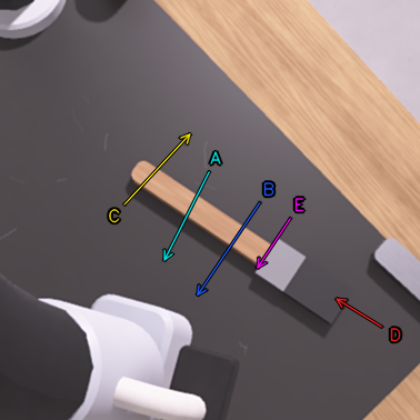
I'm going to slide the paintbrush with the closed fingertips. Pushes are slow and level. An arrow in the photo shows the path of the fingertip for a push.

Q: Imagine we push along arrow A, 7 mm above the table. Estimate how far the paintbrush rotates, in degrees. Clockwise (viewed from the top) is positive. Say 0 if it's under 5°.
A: -34
